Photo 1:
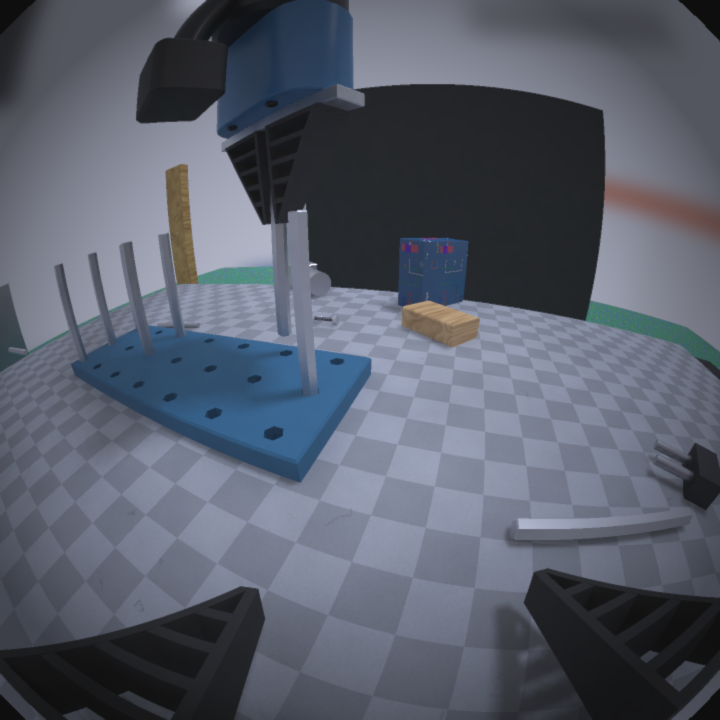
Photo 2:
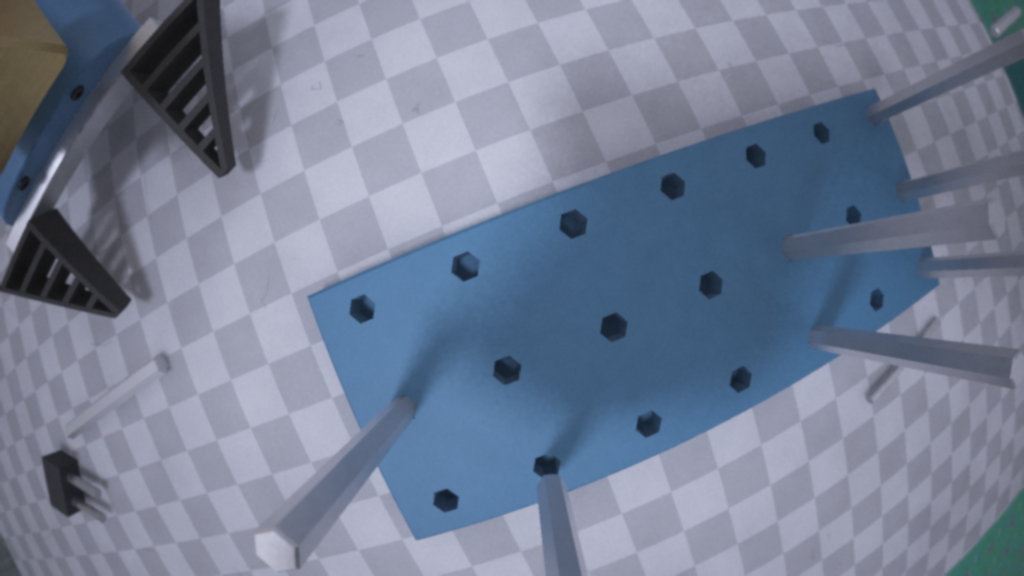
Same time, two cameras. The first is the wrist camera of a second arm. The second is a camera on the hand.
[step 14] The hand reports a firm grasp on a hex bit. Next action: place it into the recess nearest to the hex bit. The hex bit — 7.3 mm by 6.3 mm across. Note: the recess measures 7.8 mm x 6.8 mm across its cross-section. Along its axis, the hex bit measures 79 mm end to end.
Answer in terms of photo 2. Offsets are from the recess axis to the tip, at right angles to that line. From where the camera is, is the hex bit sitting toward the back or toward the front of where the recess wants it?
back
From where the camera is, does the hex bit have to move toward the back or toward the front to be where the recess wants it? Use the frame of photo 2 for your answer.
front
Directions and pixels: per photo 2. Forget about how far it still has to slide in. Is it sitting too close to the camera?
No
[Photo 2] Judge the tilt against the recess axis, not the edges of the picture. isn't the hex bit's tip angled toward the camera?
yes
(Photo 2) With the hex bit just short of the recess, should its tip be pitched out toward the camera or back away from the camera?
Back away from the camera
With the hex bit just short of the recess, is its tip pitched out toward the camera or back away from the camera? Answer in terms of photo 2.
Out toward the camera
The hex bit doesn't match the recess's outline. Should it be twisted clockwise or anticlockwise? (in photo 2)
anticlockwise
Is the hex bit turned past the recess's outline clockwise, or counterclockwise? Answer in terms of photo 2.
clockwise
